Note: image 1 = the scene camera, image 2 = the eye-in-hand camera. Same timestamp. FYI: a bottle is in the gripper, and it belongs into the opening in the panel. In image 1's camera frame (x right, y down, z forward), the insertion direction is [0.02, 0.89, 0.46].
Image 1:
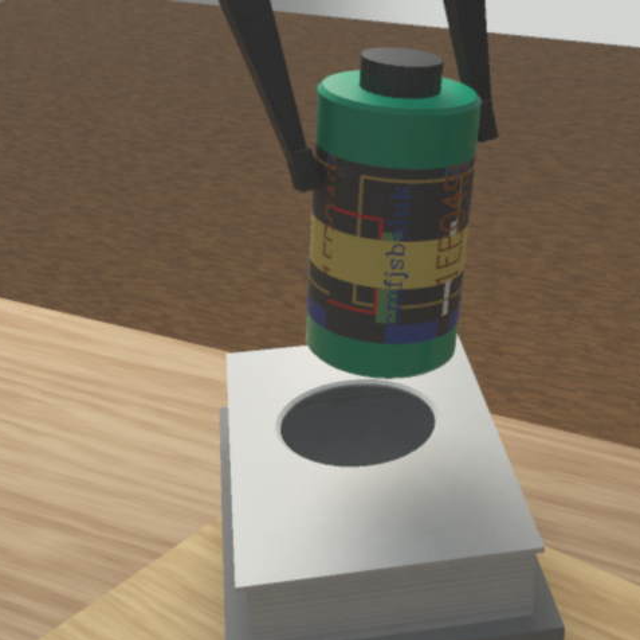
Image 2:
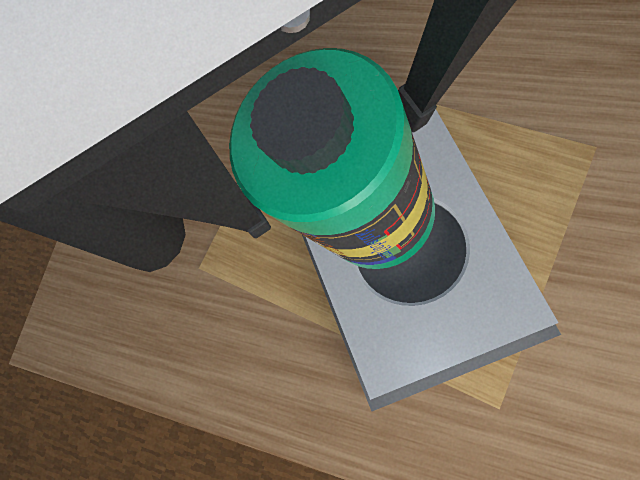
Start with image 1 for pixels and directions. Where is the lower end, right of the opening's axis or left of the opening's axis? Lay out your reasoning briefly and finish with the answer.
Lower end at x=380, y=346, opening at x=357, y=420
Gap along the axis ≈ 43.7 mm
Pushed straight in, it lands at x=384, y=434
Its miss has a component of 26.3 px right
Scale that way ≈ 2.28 px/mm
Offset = 26.3 / 2.28 = 11.5 mm
Final answer: right

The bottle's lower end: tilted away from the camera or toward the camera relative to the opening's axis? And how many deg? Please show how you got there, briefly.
If it were straight, the bottle would be seen about 62° from end-on
It's seen about 64° from end-on
Its upper end leans 64 - 62 = 2° away from the camera, so its lower end points toward the camera
Final answer: toward, 2°

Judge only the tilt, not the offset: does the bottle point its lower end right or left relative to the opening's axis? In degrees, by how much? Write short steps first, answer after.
Lower end at x=380, y=346
50 mm back along its center line: x=389, y=234
If it were straight, that would be at x=375, y=236
The difference has a component of 13.8 px right
At about 2.5 px/mm, that's 13.8 / 2.5 = 5.5 mm
Its upper end leans asin(5.5 / 50) = 6° that way, so its lower end points left
Final answer: left, 6°

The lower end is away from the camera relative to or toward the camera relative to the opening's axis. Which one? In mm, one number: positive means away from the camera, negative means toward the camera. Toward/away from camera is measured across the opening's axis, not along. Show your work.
Image 1: lower end at x=380, y=346, opening at x=357, y=420
Image 2: lower end at x=377, y=213, opening at x=409, y=247
Let g be the gap along the axis, d the offset away from image 1's camera, and s the offset to the right in image 1
s ≈ 11.5 mm
In image 1 it looks 30.3 mm out along the axis: 0.85 g + 0.53 d - 0.01 s = 30.3
In image 2 it looks 22.0 mm out along the axis: 0.26 g - 0.95 d - 0.14 s = 22.0
Solving: g = 43.8 mm, d = -12.9 mm
Final answer: -12.9
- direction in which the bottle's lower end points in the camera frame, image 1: [-0.09, 0.90, 0.42]
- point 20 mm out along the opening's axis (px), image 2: x=407, y=239
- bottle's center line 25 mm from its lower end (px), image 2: x=367, y=200
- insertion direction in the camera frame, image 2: [0.23, 0.28, 0.93]
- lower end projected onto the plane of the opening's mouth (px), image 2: x=385, y=235

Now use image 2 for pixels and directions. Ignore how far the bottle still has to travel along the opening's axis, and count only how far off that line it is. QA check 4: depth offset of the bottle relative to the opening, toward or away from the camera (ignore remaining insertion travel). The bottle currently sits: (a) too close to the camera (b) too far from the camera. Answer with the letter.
b

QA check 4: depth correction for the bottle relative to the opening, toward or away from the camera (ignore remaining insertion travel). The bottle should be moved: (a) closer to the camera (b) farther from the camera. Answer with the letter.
a
